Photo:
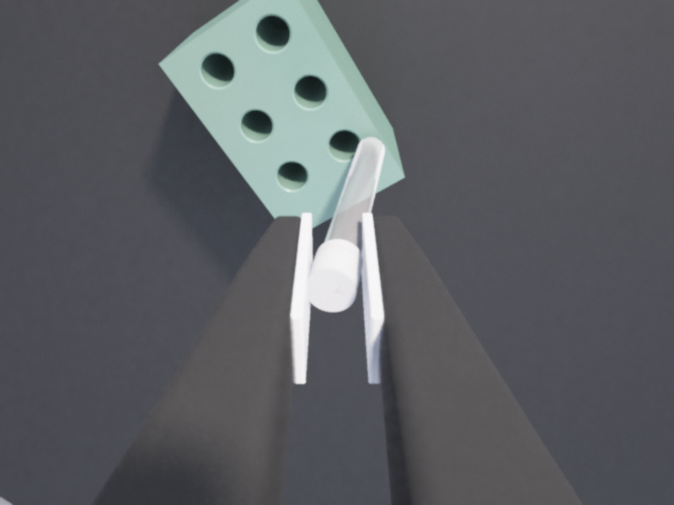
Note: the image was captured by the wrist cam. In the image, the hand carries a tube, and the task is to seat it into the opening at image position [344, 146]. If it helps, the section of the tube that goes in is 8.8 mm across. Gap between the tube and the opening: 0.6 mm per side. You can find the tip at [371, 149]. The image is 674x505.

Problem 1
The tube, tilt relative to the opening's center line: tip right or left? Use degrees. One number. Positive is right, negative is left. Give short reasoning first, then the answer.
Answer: Tip at [371, 149]
50 mm back along its center line: [350, 222]
If it were straight, that would be at [381, 222]
The difference has a component of 31.4 px left
At about 4.1 px/mm, that's 31.4 / 4.1 = 7.7 mm
Its back end leans asin(7.7 / 50) = 9° that way, so its tip points right
=> 9
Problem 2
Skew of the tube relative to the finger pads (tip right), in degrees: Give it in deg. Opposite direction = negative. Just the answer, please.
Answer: 9
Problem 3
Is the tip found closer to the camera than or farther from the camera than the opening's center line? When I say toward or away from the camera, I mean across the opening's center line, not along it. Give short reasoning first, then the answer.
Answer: Tip at [371, 149], opening at [344, 146]
Gap along the axis ≈ 2.0 mm
Pushed straight in, it lands at [371, 147]
Its miss has a component of 3.4 px farther from the camera
Scale that way ≈ 2.98 px/mm
Offset = 3.4 / 2.98 = 1.1 mm
=> farther
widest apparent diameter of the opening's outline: 31 px
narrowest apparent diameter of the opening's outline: 30 px
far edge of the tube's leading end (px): [372, 161]
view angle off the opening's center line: 20°
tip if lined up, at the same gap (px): [344, 148]
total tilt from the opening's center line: 9°
